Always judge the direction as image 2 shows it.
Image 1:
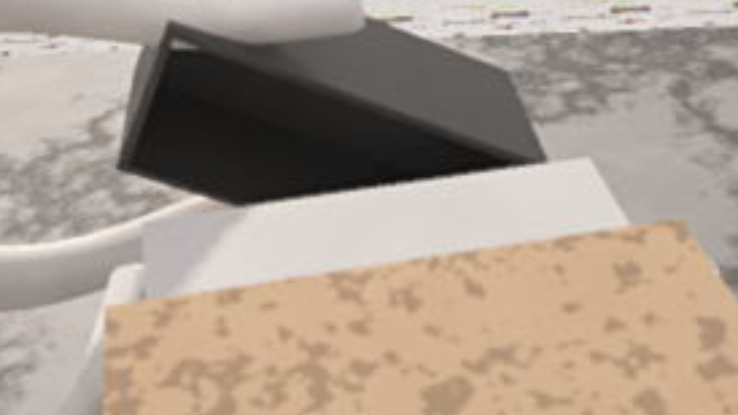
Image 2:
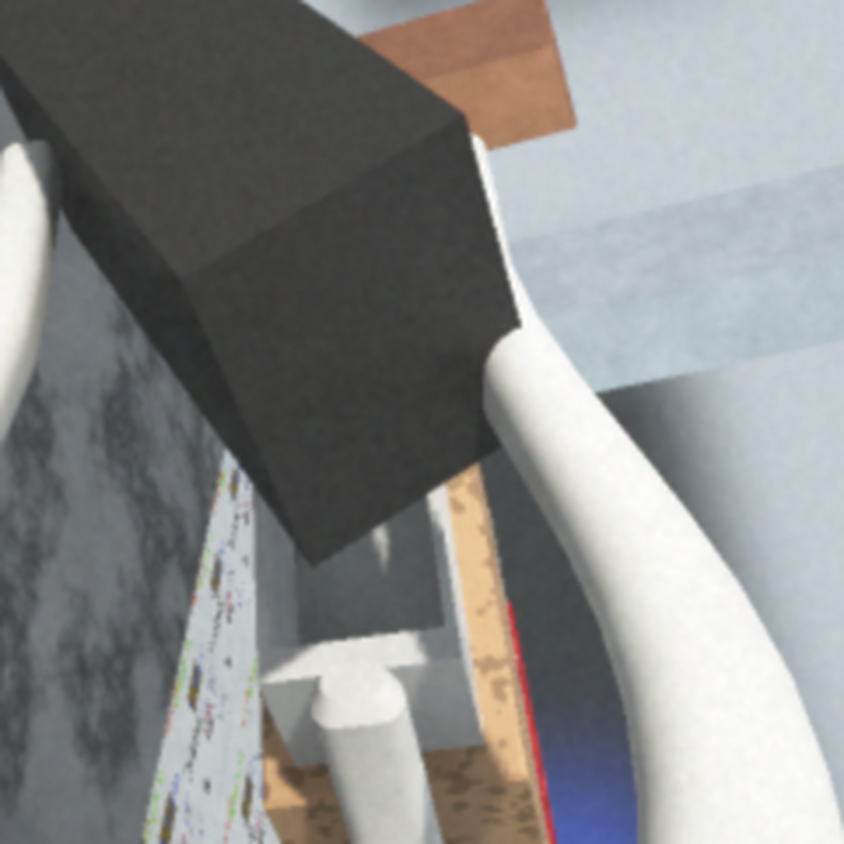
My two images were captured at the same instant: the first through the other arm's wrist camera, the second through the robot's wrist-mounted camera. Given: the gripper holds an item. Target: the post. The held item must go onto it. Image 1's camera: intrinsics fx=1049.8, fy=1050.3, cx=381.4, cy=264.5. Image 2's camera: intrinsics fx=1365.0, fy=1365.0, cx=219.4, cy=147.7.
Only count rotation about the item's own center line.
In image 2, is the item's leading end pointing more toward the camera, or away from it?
Away
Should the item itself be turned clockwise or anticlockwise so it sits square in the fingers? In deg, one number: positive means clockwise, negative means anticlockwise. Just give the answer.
+25.9
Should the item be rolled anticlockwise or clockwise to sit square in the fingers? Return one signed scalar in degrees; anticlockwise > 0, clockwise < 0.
-25.9
